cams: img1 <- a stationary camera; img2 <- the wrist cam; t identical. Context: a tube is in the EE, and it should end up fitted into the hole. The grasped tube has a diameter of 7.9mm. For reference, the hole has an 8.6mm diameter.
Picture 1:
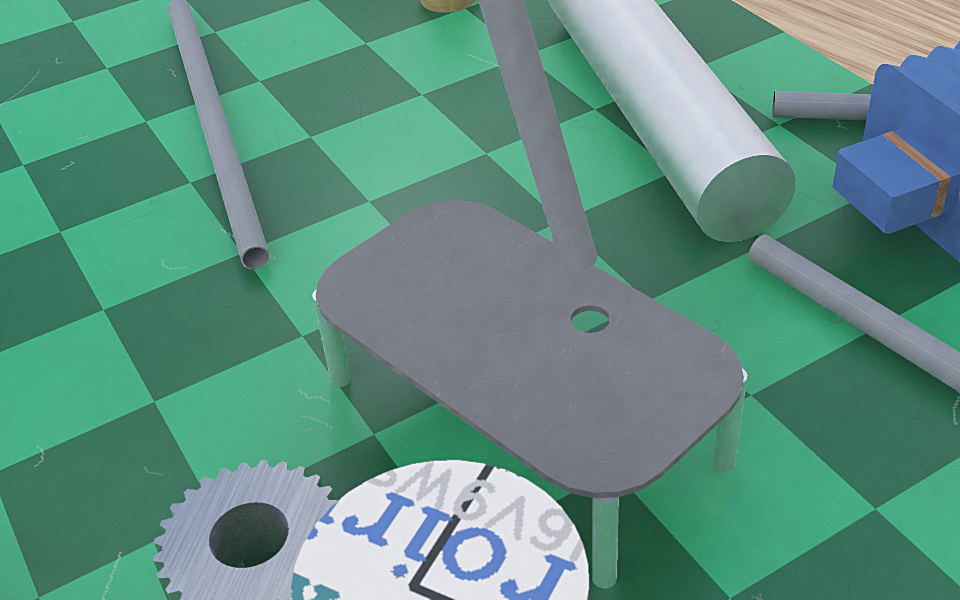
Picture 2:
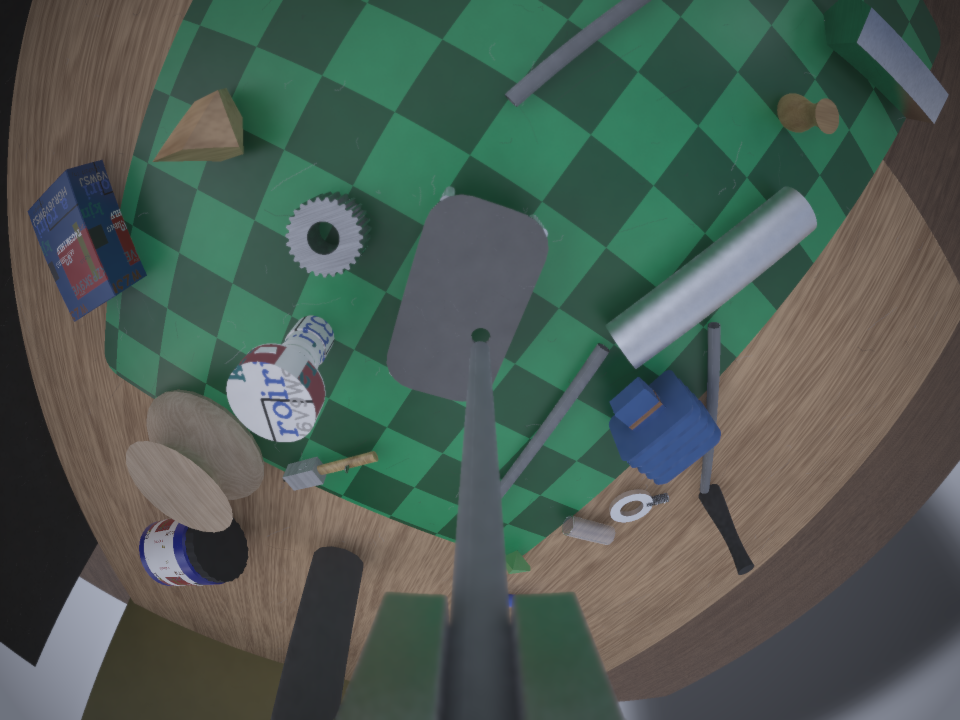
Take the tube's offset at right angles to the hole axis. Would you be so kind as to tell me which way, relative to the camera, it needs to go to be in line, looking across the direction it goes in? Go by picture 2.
Away from the camera
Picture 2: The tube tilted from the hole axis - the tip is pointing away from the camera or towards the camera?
away
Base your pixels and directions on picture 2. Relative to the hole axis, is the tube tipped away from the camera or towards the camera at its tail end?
towards
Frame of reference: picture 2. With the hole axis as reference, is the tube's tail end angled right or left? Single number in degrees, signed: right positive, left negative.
-0.4
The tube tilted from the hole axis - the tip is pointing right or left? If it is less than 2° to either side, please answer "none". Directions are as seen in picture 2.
none
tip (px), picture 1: (579, 260)
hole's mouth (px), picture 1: (590, 318)
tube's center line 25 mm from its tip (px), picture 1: (549, 160)
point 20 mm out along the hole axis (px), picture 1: (590, 248)
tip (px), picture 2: (480, 350)
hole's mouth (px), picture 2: (480, 336)
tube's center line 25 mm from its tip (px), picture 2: (480, 369)
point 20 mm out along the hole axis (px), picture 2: (481, 359)
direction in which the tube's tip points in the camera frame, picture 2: [0.00, -0.29, 0.96]
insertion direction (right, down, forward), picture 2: [-0.01, -0.51, 0.86]
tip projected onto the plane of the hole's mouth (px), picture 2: (479, 332)
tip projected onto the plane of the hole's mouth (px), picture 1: (579, 317)
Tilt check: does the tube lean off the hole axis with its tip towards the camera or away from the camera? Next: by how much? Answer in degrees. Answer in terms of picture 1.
4.7° towards
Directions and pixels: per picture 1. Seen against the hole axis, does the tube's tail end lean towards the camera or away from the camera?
away
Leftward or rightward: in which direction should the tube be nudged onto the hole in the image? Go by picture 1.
Rightward
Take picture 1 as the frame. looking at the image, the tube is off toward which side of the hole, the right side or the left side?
the left side
